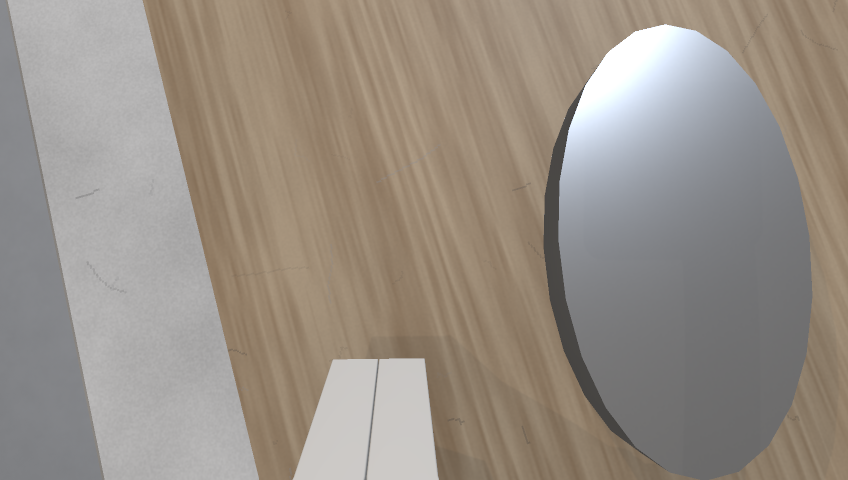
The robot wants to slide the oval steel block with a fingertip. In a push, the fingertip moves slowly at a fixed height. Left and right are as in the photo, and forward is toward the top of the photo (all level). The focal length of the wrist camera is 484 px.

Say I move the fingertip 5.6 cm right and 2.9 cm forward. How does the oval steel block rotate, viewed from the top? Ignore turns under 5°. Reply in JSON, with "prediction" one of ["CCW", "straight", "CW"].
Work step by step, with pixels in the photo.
The push goes from (381, 398) to (618, 270).
In the photo, it goes mostly right.
The center of mass is at (668, 241). Projected to the push's height, it's at (672, 240).
The push's line passes through the center of mass.
Pushing right, through the center of mass, slides it with almost no turn.
Answer: {"prediction": "straight"}
